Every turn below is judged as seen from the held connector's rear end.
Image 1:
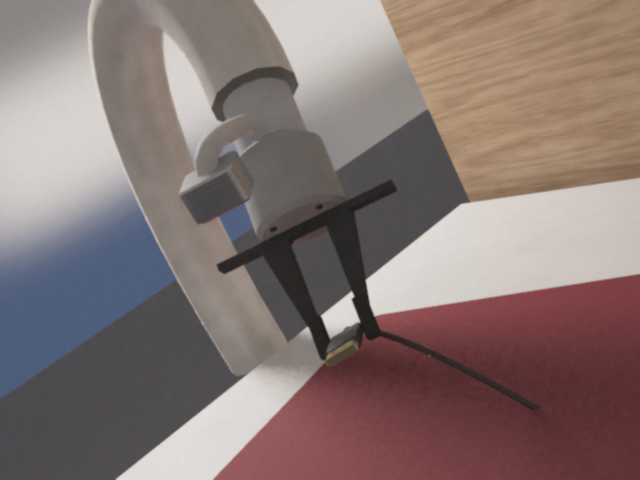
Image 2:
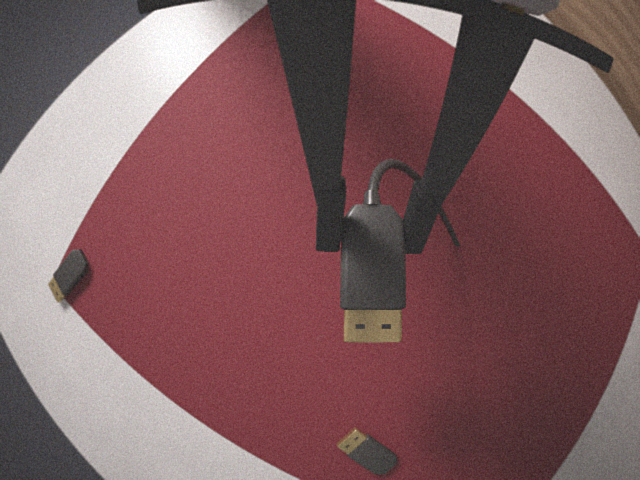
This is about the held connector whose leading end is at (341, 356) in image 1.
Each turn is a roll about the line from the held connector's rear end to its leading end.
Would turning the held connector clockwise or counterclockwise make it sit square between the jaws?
counterclockwise
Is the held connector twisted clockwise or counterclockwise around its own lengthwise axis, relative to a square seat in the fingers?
clockwise
